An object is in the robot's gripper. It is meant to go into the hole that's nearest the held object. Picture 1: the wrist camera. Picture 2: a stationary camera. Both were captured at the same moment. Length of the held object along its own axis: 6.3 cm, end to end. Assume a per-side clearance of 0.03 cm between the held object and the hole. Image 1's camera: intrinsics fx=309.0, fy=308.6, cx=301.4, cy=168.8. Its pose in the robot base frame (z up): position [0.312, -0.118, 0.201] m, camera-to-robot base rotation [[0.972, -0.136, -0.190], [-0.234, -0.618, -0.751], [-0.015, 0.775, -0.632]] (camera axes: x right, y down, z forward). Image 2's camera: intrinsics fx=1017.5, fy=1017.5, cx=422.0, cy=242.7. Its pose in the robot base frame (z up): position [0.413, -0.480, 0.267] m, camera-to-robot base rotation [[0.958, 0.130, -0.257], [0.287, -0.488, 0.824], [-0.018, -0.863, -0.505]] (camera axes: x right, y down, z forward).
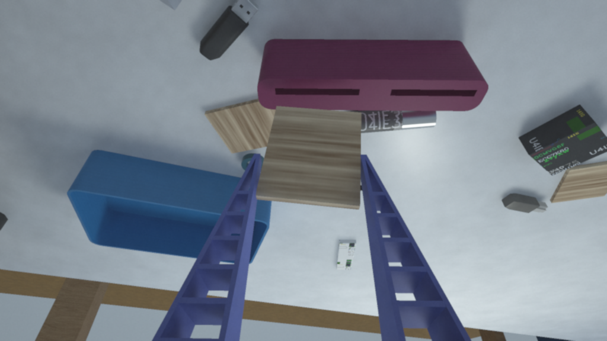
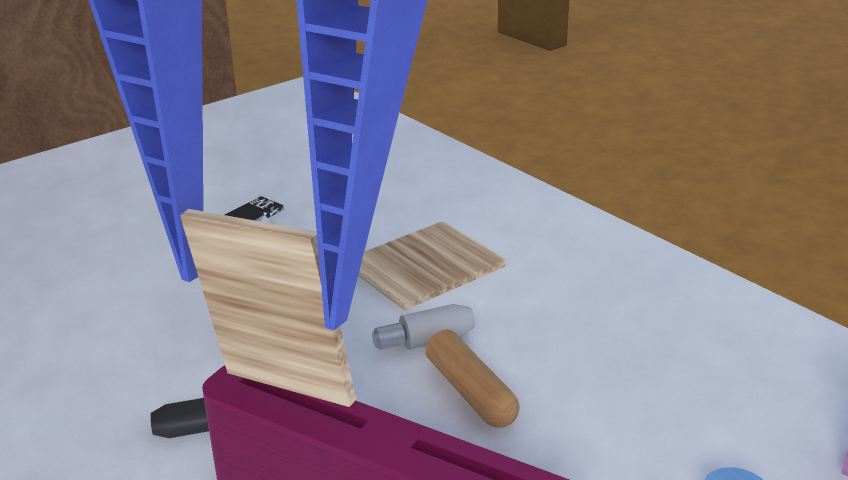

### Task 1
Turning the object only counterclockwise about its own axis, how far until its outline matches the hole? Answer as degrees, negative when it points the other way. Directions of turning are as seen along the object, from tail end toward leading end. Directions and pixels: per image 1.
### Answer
0
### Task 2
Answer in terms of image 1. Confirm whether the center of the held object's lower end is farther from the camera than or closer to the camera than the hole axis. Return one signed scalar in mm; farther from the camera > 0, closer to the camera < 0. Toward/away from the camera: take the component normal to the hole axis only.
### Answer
6.3
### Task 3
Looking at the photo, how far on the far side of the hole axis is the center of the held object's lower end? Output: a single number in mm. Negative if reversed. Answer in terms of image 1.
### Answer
6.3
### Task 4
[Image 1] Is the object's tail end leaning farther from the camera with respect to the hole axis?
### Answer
yes
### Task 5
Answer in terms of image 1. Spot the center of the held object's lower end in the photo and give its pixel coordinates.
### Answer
[318, 111]
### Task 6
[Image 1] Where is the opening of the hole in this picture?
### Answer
[317, 91]
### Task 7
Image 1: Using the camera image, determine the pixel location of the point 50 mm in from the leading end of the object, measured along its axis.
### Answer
[309, 180]
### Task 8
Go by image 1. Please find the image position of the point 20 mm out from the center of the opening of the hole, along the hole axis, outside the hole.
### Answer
[317, 113]
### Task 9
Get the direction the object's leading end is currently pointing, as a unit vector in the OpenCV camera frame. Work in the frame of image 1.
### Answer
[0.12, -0.81, 0.57]
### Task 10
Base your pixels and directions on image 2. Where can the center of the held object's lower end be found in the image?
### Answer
[290, 386]
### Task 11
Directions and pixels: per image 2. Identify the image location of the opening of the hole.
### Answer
[302, 400]
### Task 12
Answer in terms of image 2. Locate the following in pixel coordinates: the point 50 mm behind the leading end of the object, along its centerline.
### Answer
[256, 258]
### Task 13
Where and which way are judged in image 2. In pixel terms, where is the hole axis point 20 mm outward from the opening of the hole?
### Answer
[297, 353]
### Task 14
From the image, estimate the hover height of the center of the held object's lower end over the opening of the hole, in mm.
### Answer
10.8 mm
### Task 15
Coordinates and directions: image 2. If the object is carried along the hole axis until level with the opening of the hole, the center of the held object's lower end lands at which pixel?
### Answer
[292, 411]
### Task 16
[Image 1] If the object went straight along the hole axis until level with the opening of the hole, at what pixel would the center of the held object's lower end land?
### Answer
[318, 100]
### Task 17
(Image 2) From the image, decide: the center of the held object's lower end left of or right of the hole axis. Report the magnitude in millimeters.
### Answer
left, 3.4 mm
